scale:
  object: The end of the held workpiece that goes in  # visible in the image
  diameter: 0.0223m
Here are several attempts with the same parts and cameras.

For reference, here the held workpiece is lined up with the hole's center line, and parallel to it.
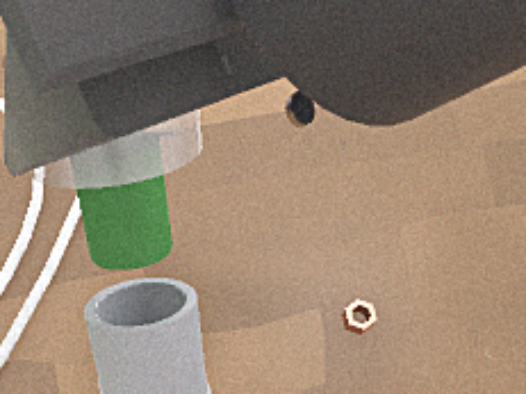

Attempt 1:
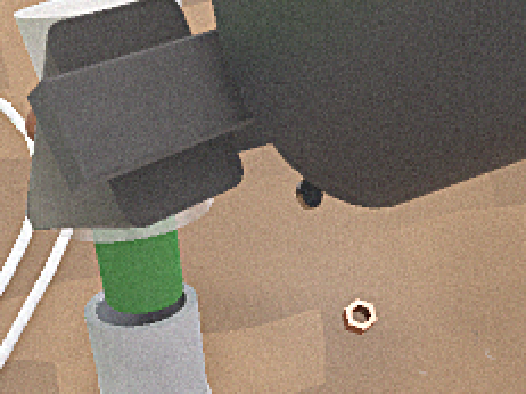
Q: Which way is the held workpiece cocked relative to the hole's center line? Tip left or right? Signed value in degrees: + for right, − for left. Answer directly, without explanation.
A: 0
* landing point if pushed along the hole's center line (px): (145, 300)
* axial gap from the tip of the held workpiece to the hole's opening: 1 mm

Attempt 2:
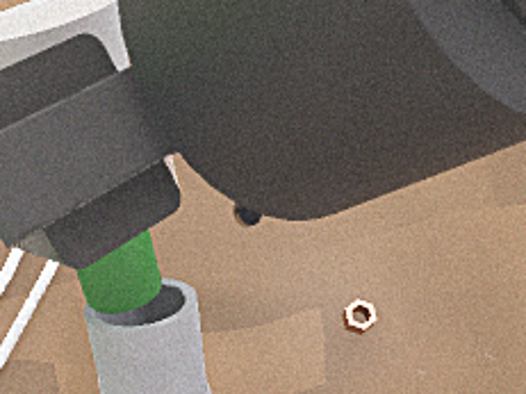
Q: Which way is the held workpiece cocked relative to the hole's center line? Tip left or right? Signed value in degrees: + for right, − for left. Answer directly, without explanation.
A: 6
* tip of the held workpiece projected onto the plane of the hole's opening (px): (125, 297)
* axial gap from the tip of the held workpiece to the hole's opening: 1 mm

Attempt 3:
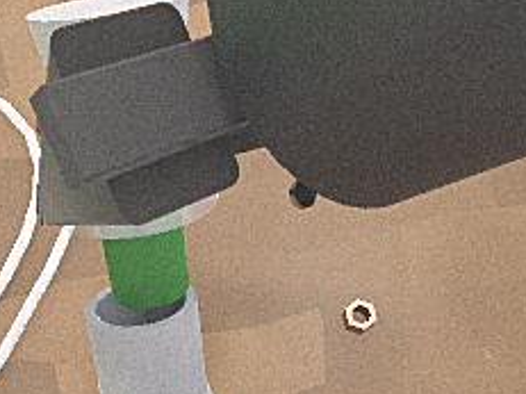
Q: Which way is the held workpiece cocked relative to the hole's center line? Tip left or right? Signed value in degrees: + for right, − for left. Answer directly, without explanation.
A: 0
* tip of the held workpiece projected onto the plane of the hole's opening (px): (151, 291)
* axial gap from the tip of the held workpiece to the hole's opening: 0 mm

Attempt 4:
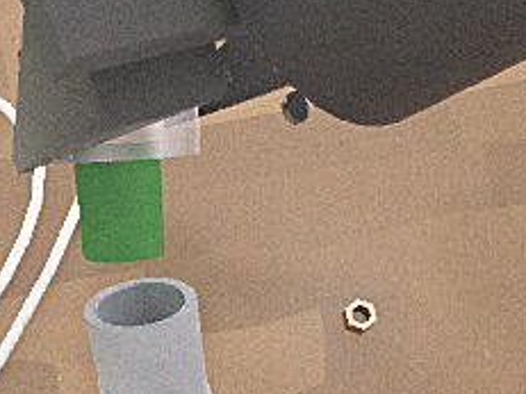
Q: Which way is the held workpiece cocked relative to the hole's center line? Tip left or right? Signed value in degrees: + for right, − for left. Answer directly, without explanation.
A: -6
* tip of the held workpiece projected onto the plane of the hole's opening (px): (132, 300)
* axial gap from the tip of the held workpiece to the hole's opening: 13 mm

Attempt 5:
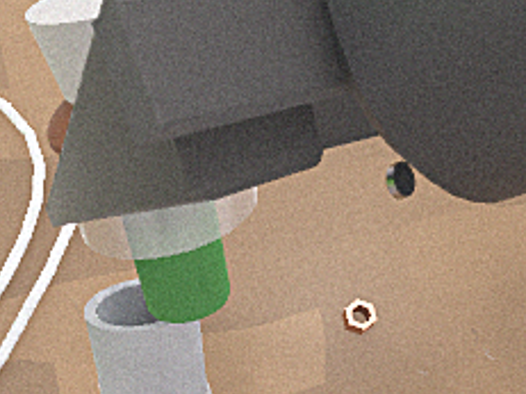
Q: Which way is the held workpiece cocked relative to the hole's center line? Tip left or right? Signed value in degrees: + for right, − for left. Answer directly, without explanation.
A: 6
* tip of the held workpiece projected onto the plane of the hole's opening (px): (191, 318)
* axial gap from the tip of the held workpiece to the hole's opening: 6 mm

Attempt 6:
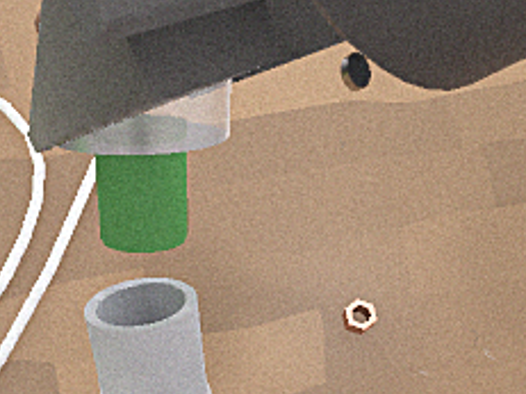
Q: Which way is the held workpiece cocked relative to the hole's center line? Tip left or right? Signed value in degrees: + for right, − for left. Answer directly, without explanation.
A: -6
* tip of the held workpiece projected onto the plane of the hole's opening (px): (154, 309)
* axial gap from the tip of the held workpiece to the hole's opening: 20 mm

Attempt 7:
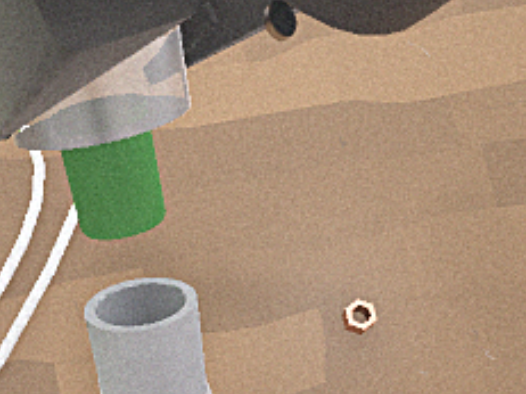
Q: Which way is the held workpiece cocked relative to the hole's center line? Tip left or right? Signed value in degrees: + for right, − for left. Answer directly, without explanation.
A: 3
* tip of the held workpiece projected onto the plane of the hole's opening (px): (138, 307)
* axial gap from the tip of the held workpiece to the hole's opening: 24 mm
